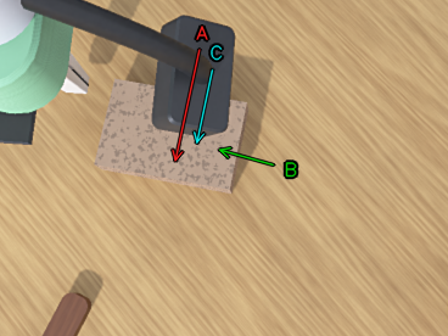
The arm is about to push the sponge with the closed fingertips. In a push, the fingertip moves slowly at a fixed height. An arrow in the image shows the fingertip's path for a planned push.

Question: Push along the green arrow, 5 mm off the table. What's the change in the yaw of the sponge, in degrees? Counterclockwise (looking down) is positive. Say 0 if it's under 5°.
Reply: 0
